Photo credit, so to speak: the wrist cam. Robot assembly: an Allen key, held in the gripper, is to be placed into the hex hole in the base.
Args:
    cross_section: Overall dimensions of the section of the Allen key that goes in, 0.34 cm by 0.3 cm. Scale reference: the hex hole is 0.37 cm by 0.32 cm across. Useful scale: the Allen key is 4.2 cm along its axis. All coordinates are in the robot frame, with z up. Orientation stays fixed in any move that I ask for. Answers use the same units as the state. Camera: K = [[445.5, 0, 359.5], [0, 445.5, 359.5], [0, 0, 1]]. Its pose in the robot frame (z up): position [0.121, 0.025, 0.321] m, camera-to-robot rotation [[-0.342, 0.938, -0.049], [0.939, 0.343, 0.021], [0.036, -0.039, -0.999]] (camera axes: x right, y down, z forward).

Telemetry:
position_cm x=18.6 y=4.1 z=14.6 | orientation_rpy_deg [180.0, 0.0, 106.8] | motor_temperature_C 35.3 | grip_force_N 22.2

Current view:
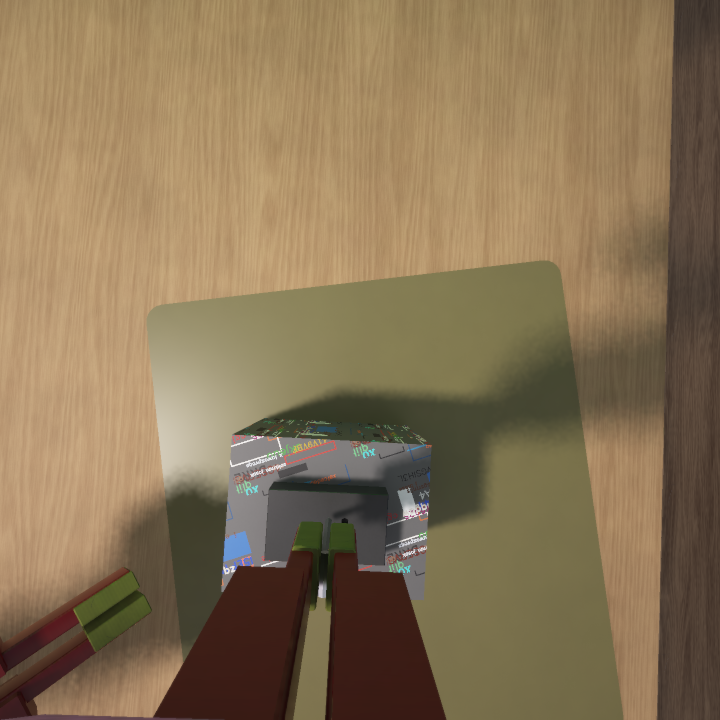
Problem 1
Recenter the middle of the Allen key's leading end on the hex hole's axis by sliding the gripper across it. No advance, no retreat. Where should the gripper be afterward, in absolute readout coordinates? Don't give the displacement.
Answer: x=18.5 y=4.9 z=14.6
